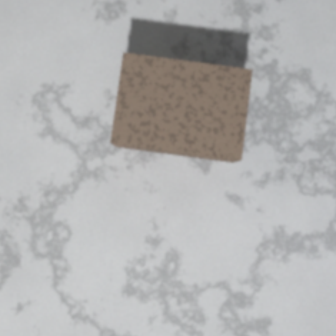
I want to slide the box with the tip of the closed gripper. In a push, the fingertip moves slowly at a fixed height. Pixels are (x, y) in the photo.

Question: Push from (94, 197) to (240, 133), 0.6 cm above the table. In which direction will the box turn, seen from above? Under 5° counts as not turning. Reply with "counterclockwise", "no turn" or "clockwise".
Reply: counterclockwise

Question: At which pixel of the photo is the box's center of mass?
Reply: (181, 110)
